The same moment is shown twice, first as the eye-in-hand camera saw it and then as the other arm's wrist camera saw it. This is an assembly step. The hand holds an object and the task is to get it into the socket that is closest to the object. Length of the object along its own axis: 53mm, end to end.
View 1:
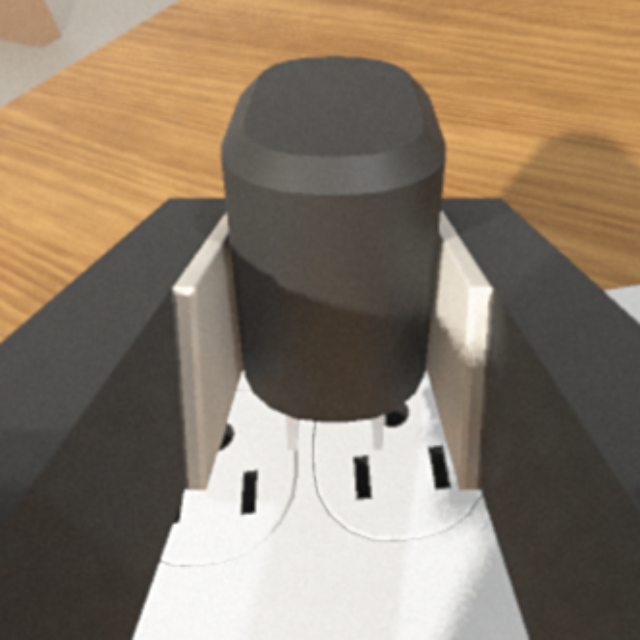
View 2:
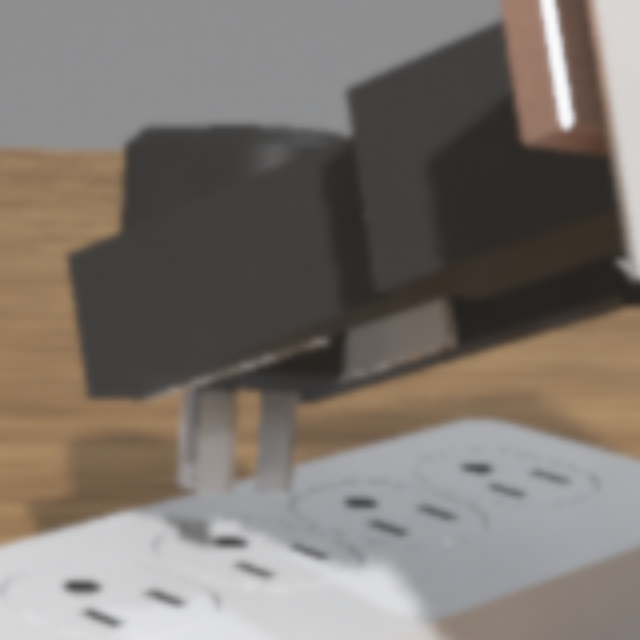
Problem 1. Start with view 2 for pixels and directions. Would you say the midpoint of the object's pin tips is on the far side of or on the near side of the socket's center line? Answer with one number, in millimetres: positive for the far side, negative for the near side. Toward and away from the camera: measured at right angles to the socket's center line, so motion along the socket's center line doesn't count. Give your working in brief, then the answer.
View 2: tip at (219, 490), socket at (257, 552)
View 1: tip at (335, 407), socket at (396, 443)
Let g be the gap along the axis, d the offset away from view 2's camera, and s the offset to the right in view 2
s ≈ -6.4 mm
In view 2 it looks 9.0 mm out along the axis: 0.94 g + 0.33 d = 9.0
In view 1 it looks -8.5 mm across the axis (right is positive): 0.79 d + 0.62 s = -8.5
Solving: g = 11.6 mm, d = -5.7 mm
=> -5.7

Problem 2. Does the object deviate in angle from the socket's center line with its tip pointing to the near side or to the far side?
Near side

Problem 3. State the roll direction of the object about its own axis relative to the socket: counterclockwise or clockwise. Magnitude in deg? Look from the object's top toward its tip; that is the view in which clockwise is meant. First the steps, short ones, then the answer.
Across its tip, its midline runs from (181, 484) to (258, 495)
Matched to the socket, that would run from (180, 484) to (260, 495)
So it's rolled about 2° clockwise
=> Clockwise, 2°

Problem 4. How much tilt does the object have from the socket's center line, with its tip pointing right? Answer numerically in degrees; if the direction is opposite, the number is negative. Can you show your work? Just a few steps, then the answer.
Tip at (219, 490)
50 mm back along its center line: (240, 149)
If it were straight, that would be at (238, 153)
The difference has a component of 0.6 px right
At about 6.94 px/mm, that's 0.6 / 6.94 = 0.1 mm
Its top leans asin(0.1 / 50) = 0° that way
=> 0
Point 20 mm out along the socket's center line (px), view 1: (382, 373)
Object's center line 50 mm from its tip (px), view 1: (334, 118)
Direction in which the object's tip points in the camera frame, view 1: [0.00, 0.86, 0.51]
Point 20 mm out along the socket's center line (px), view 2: (265, 427)
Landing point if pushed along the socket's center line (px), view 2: (215, 562)
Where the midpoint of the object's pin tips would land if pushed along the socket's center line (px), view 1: (346, 445)
